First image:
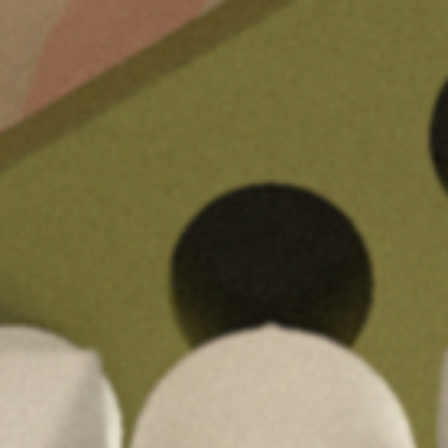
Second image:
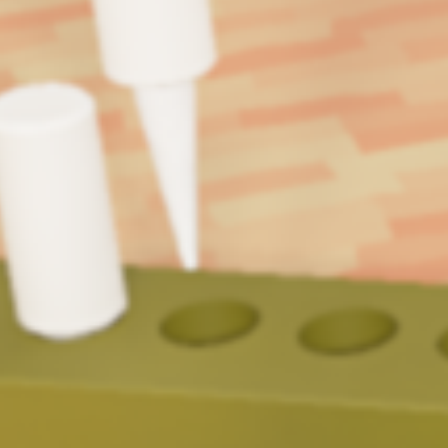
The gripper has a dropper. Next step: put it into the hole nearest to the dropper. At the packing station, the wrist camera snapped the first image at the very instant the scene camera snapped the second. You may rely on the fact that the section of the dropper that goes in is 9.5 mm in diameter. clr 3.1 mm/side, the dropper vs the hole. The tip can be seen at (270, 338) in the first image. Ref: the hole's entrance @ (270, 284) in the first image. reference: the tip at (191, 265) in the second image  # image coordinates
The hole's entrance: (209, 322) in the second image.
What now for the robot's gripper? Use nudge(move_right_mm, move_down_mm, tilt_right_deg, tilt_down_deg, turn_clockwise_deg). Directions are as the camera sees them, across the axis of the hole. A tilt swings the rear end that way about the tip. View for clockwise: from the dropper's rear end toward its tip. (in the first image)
nudge(0.0, -1.7, 0, 0, 0)
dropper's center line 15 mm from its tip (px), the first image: (271, 388)
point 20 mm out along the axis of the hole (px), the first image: (270, 343)
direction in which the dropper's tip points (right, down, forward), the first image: [0.09, -0.18, 0.98]
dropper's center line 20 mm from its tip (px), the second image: (173, 148)
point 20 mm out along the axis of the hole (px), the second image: (192, 207)
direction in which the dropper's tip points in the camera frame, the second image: [0.03, 0.88, 0.47]
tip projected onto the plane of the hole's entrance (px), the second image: (200, 327)
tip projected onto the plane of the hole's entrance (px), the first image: (270, 307)
